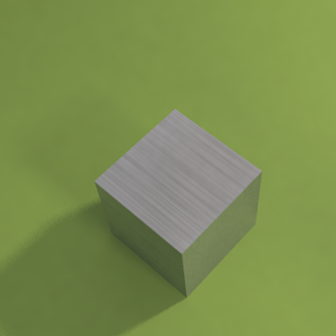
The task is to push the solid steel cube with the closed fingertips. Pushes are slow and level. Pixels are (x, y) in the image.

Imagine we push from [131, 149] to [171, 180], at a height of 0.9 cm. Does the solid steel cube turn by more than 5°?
Yes
